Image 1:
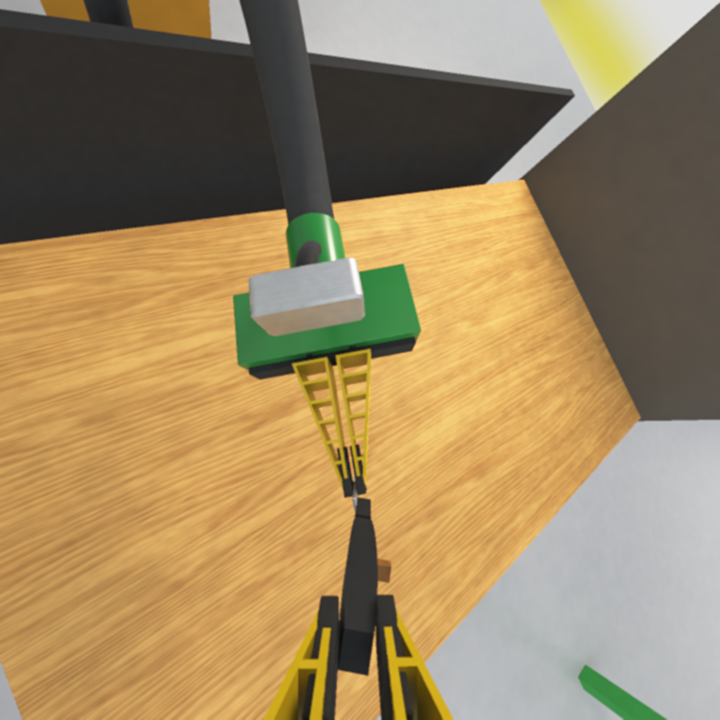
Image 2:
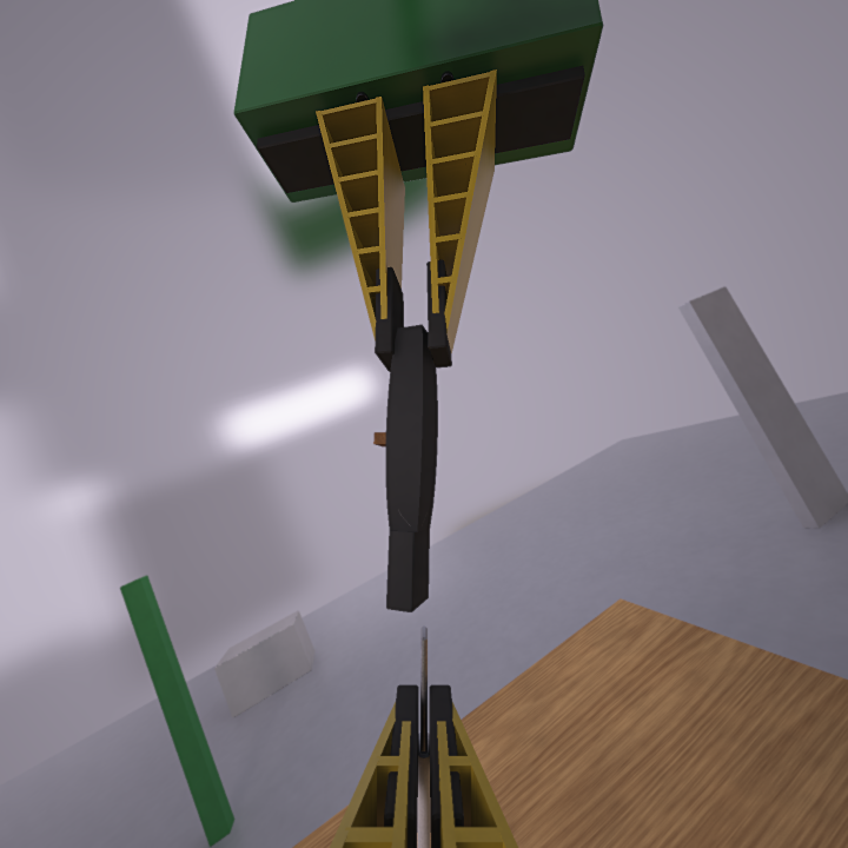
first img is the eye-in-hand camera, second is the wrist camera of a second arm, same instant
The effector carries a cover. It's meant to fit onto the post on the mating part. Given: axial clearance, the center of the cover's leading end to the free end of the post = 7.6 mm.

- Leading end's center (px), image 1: (362, 510)
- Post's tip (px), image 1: (354, 505)
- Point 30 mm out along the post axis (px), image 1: (353, 527)
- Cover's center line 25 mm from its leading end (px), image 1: (361, 532)
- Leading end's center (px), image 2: (408, 603)
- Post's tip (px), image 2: (423, 631)
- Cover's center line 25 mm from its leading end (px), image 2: (410, 520)
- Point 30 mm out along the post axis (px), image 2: (423, 529)
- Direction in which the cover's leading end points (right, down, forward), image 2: [-0.02, 0.98, -0.20]
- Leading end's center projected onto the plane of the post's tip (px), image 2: (408, 629)
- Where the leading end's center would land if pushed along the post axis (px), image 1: (362, 505)

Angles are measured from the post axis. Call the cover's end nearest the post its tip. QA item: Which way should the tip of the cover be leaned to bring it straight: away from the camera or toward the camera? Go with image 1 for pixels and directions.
The tip should be leaned 2° away from the camera.

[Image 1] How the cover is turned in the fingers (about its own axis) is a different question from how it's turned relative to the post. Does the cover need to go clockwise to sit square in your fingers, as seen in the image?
No

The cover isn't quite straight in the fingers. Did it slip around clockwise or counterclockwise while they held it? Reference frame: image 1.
It slipped around clockwise, 9 degrees.

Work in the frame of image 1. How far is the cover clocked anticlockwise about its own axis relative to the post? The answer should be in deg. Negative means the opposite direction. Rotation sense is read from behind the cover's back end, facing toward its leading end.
-19

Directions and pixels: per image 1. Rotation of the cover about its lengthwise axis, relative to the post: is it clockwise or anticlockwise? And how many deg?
19 degrees clockwise

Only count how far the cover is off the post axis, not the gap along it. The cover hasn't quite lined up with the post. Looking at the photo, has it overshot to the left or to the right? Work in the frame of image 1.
It has overshot to the right.

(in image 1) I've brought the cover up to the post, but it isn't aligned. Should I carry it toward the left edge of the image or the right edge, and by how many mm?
The left edge, 5.0 mm

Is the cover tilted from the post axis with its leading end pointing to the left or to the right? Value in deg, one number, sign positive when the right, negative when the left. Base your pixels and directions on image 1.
1

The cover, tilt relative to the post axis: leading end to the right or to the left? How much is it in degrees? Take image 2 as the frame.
1 degree left
